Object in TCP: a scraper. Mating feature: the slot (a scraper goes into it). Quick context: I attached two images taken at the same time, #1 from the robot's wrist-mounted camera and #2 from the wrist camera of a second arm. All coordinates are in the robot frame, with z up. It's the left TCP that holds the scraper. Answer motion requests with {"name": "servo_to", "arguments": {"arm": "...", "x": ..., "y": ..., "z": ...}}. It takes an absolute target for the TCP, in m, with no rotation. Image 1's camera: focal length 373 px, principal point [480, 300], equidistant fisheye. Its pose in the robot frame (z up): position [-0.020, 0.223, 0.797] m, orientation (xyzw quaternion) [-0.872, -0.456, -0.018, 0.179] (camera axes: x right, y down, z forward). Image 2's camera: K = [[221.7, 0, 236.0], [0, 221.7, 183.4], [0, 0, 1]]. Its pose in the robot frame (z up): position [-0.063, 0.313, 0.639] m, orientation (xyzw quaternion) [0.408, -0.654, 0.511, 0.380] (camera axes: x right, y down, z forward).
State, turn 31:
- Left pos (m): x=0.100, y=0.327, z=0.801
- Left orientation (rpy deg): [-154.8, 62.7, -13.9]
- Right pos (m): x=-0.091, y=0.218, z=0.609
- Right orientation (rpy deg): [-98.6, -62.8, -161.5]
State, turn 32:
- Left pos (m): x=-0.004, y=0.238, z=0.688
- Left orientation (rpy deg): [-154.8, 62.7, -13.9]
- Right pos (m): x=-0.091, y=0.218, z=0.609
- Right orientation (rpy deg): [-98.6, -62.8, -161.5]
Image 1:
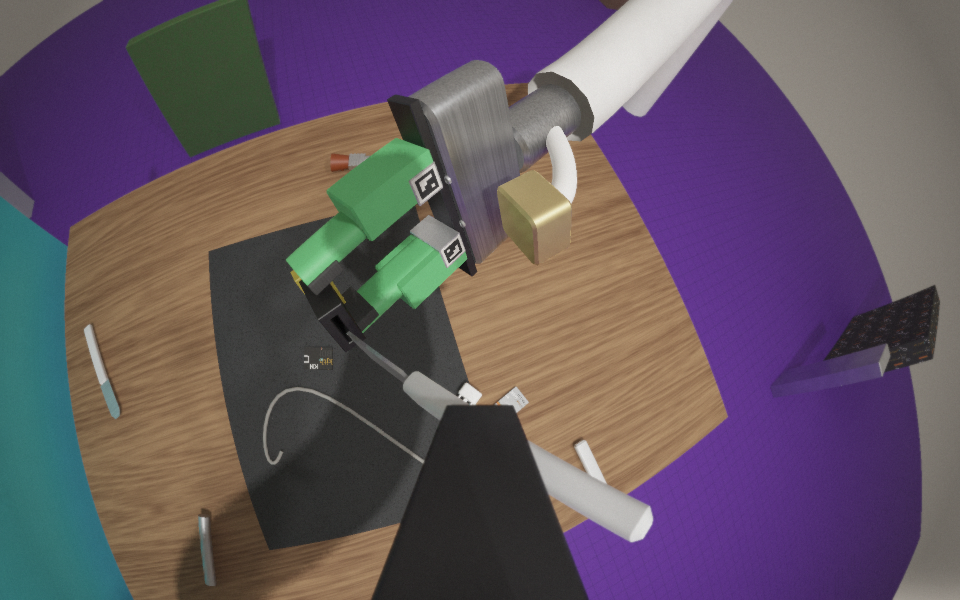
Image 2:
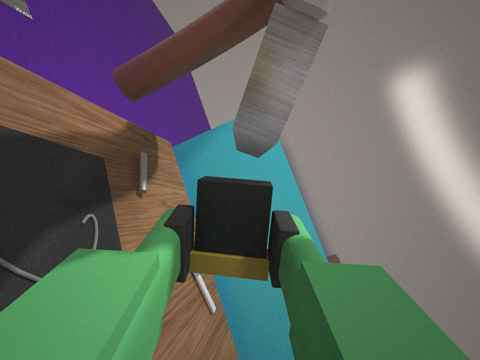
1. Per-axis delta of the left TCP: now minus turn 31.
x=-0.104, y=-0.089, z=-0.113
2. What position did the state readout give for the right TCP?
x=-0.091, y=0.218, z=0.609
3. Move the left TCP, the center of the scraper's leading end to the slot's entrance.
{"name": "servo_to", "arguments": {"arm": "left", "x": -0.013, "y": 0.236, "z": 0.679}}
